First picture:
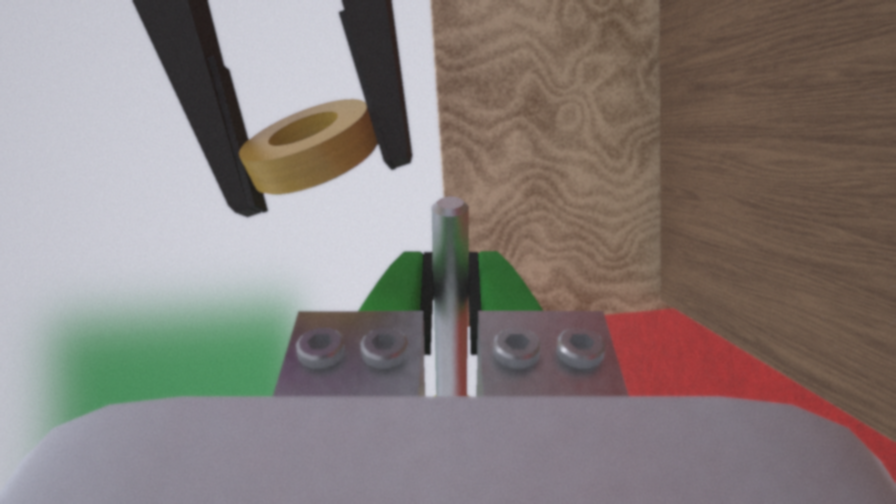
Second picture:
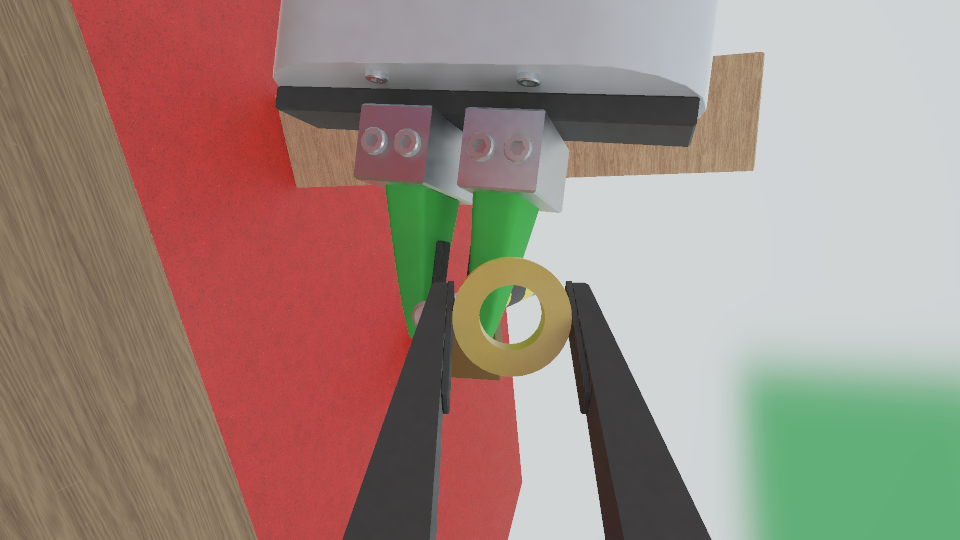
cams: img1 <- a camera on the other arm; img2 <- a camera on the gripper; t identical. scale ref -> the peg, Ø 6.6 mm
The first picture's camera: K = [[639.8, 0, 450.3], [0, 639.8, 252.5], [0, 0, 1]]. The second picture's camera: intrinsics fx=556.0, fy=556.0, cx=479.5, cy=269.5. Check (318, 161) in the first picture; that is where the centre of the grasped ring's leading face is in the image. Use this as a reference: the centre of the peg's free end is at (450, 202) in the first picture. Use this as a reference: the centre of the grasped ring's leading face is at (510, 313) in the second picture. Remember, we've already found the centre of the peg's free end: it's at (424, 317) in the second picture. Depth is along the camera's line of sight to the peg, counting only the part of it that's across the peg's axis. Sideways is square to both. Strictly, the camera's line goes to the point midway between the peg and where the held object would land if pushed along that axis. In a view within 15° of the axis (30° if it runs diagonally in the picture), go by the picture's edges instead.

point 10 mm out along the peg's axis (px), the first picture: (449, 148)
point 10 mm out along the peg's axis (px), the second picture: (404, 323)
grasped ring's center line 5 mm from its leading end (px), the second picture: (511, 317)
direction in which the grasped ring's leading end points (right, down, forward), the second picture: [0.00, -0.07, 1.00]
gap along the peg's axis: 9.9 mm
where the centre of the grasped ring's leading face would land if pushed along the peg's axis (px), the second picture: (521, 307)
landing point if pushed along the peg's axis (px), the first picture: (325, 216)

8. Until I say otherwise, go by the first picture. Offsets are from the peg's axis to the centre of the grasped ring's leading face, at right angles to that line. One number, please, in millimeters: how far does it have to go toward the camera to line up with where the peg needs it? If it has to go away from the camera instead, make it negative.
-2.7 mm

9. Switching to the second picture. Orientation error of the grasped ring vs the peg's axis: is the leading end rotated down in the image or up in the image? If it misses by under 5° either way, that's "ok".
up

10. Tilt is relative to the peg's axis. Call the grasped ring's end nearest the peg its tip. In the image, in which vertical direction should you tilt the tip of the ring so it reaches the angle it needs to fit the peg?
Down
